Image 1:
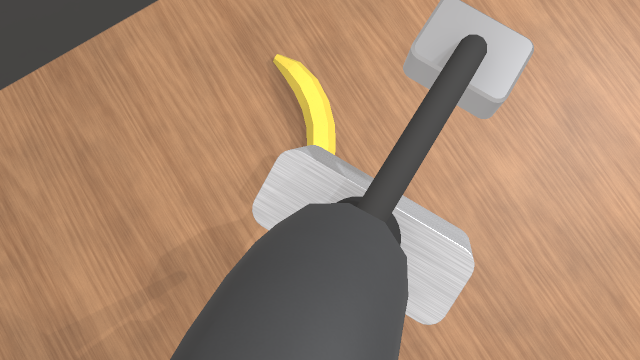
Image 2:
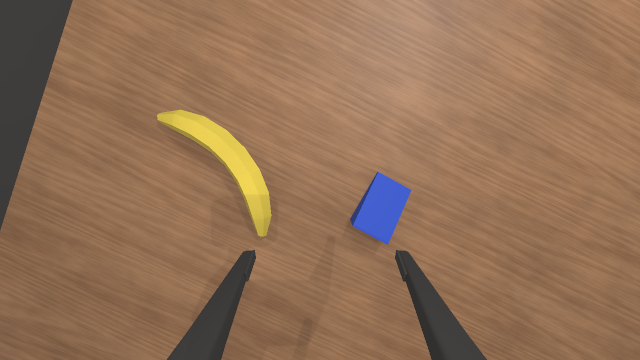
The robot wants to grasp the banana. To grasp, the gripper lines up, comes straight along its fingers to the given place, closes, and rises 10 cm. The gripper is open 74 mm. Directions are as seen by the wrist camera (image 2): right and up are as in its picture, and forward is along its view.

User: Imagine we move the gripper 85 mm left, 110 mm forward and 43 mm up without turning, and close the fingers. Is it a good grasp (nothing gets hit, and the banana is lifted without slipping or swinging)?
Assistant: Yes
